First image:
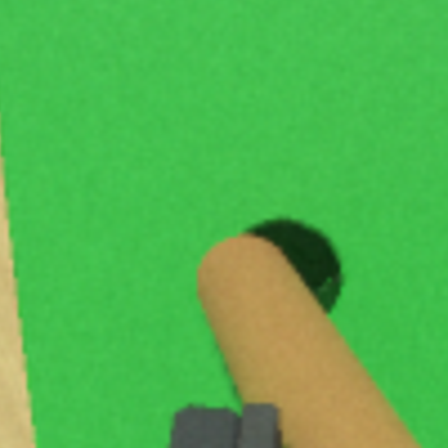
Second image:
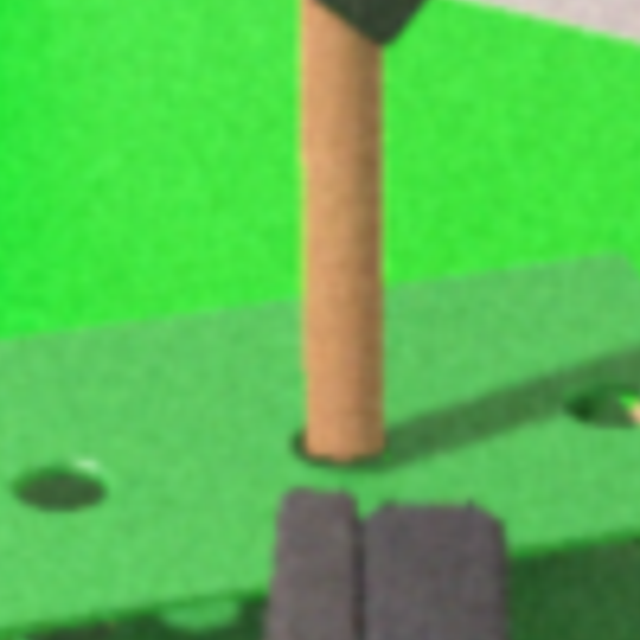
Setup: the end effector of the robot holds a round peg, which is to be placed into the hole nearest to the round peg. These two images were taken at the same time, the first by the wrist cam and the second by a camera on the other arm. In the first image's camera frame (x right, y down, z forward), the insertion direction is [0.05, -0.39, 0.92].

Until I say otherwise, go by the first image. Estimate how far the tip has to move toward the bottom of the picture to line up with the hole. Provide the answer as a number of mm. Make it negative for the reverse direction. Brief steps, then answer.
Tip at (242, 280), hole at (283, 280)
Gap along the axis ≈ 0.9 mm
Pushed straight in, it lands at (244, 277)
Its miss has a component of 2.2 px toward the top of the picture
Scale that way ≈ 12.18 px/mm
Offset = 2.2 / 12.18 = 0.2 mm
Answer: 0.2
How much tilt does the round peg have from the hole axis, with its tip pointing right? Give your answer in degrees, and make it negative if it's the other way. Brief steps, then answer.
Tip at (242, 280)
30 mm back along its center line: (308, 396)
If it were straight, that would be at (187, 386)
The difference has a component of 119.0 px right
At about 16.24 px/mm, that's 119.0 / 16.24 = 7.3 mm
Its rear end leans asin(7.3 / 30) = 14° that way, so its tip points left
Answer: -14
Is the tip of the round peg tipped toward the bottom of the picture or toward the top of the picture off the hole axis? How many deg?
up, 2°
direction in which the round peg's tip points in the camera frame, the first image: [-0.20, -0.41, 0.89]
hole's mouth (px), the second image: (339, 443)
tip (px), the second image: (346, 451)
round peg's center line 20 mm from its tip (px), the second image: (343, 247)
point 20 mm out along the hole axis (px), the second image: (344, 259)
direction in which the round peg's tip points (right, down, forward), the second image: [0.05, 0.92, 0.38]
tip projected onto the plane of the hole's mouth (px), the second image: (345, 459)
